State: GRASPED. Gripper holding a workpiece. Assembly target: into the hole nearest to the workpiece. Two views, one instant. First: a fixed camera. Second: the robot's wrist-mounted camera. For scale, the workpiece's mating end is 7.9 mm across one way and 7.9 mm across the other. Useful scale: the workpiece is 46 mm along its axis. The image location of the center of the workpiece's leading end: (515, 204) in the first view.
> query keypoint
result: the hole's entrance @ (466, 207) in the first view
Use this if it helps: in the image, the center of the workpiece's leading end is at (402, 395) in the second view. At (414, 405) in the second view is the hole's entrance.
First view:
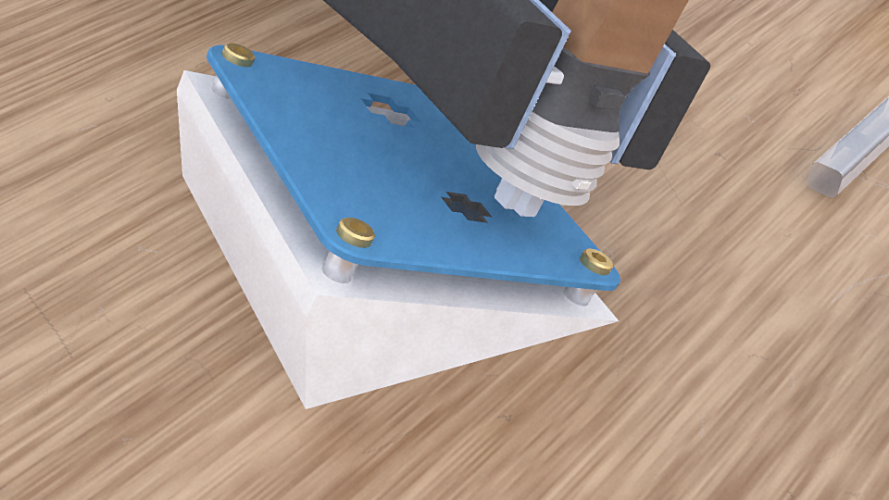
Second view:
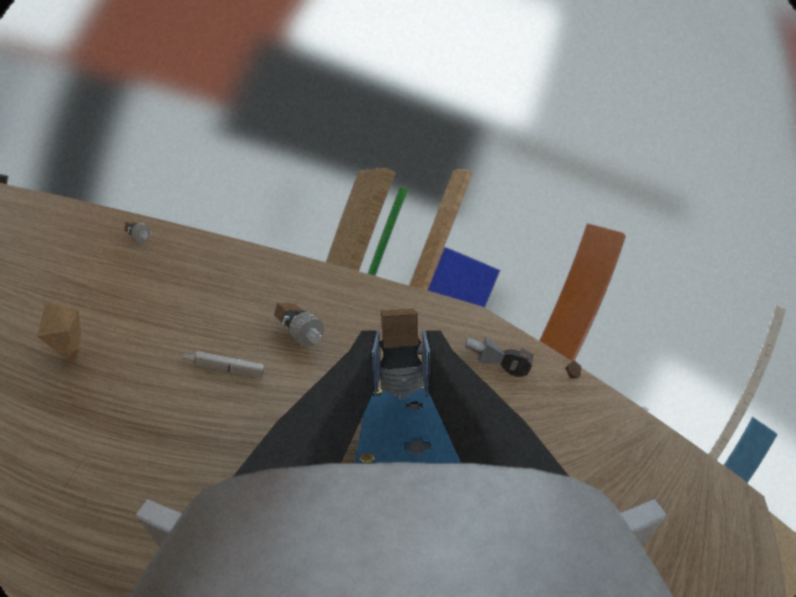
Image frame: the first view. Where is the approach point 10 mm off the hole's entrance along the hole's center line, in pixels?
(490, 159)
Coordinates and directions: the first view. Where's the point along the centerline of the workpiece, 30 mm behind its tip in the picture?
(594, 55)
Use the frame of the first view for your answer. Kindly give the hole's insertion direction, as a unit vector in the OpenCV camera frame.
[-0.41, 0.80, 0.43]
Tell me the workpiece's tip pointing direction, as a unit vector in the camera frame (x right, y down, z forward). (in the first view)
[-0.41, 0.81, 0.42]
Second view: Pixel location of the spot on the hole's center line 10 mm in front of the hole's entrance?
(414, 389)
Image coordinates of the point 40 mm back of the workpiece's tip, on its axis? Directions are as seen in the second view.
(399, 324)
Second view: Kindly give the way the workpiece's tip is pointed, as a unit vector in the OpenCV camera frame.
[0.04, 0.97, 0.23]
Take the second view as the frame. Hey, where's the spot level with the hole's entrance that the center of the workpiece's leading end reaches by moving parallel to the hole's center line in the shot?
(402, 402)
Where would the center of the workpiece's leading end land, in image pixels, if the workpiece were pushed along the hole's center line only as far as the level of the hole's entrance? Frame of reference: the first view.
(504, 223)
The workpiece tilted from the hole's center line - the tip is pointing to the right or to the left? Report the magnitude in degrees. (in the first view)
0 deg
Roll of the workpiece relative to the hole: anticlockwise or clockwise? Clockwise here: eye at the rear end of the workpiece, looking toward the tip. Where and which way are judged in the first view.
Anticlockwise
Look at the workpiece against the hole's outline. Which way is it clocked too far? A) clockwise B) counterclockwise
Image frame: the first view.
B
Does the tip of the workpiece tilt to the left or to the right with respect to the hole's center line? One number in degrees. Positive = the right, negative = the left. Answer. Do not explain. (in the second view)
0
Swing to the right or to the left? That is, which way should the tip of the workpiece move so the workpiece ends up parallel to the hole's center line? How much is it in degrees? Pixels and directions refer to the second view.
0 deg
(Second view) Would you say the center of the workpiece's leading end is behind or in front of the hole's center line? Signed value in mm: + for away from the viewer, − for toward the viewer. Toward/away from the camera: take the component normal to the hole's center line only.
4
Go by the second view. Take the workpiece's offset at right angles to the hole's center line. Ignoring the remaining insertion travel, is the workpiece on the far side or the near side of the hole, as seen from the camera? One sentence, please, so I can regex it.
It is on the far side.
